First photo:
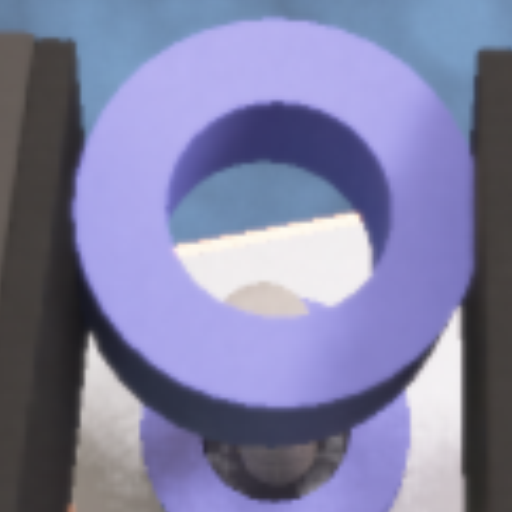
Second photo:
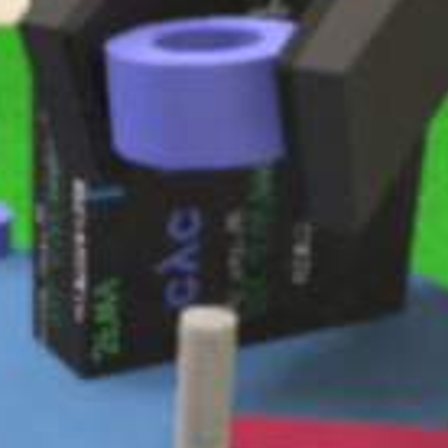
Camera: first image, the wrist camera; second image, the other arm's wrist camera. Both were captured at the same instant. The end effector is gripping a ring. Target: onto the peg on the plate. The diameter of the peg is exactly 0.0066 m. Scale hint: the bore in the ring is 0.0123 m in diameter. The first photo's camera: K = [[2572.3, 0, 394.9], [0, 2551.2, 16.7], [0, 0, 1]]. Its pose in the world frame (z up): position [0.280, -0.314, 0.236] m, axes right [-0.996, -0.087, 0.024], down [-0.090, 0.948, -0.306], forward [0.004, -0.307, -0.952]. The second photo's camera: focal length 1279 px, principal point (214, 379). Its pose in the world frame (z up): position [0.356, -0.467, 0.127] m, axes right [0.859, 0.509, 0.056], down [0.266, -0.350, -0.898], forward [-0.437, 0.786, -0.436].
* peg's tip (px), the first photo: (262, 330)
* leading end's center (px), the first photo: (266, 262)
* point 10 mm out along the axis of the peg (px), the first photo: (258, 300)
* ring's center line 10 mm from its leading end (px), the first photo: (278, 212)
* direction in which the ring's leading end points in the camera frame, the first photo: [-0.11, 0.36, 0.93]
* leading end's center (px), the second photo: (213, 139)
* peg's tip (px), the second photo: (208, 317)
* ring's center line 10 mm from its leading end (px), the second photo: (208, 48)
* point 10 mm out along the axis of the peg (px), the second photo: (213, 237)
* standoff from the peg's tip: 21.3 mm
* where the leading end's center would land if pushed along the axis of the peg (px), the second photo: (203, 316)
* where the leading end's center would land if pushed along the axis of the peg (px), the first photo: (273, 330)
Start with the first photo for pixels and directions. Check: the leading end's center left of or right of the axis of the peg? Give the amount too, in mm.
right, 0.7 mm
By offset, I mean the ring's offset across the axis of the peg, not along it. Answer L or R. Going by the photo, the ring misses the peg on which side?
R
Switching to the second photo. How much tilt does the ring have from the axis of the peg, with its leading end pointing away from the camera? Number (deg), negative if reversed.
1
